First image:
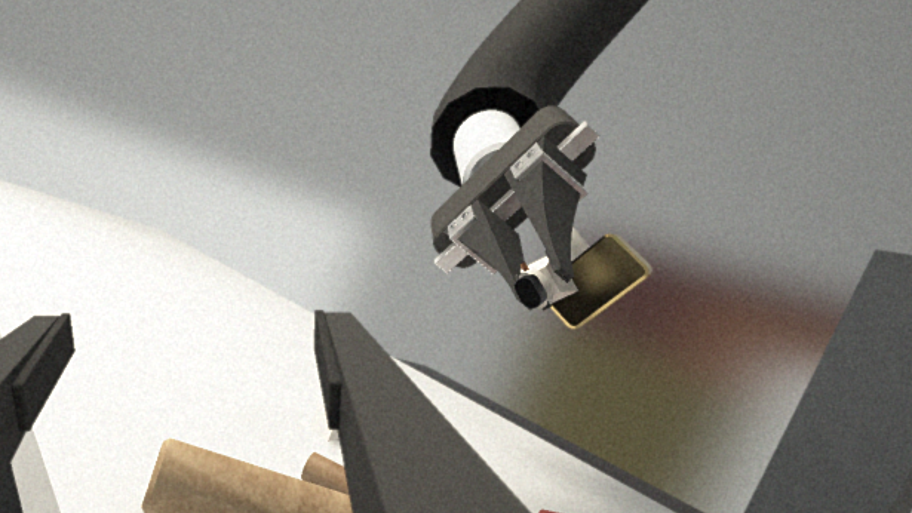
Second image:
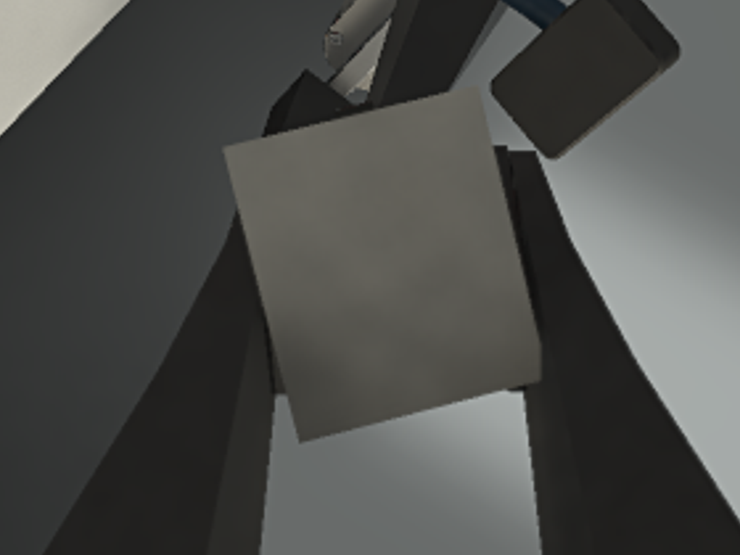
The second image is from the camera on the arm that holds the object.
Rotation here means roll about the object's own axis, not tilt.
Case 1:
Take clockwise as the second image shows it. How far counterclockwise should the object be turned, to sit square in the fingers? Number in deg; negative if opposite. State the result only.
-13

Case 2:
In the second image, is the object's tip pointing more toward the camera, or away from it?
Away

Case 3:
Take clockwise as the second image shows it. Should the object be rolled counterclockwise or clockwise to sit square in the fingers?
Clockwise
